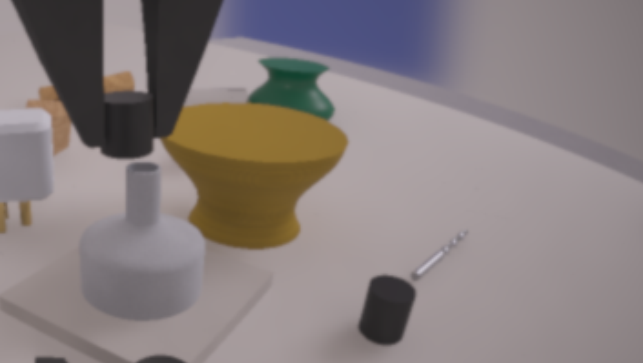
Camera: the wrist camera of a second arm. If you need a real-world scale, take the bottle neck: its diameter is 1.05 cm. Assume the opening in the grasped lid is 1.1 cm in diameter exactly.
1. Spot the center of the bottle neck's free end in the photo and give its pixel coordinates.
x=143, y=167

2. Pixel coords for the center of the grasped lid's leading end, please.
x=126, y=151

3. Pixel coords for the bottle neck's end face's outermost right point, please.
x=161, y=167

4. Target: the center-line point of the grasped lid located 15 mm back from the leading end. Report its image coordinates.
x=125, y=99

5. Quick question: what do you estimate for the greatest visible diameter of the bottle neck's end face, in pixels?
36 px

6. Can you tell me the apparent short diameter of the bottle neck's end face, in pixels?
13 px

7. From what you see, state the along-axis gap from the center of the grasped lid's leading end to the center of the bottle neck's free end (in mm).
4.7 mm

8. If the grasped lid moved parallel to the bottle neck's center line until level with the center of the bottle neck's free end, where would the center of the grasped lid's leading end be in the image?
x=127, y=166

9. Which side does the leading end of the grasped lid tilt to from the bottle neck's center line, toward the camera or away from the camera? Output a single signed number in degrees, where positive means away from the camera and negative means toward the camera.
-1

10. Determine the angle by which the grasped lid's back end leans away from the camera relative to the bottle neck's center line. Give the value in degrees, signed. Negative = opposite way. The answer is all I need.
1
